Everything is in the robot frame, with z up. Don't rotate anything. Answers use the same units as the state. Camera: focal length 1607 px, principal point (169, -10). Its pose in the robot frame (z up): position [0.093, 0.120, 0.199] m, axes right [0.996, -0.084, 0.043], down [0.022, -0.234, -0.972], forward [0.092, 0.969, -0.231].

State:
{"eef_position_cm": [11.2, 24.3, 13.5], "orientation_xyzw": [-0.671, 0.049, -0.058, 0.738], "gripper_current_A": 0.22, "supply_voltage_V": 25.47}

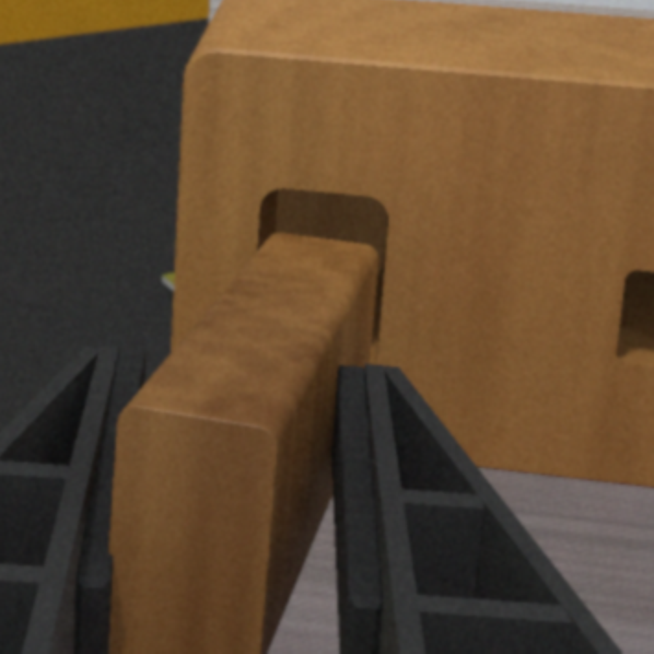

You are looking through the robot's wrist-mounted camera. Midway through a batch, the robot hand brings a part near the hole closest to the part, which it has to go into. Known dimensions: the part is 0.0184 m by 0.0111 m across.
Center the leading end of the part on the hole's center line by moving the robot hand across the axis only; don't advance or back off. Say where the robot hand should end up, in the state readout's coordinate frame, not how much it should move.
[11.2, 24.3, 13.6]
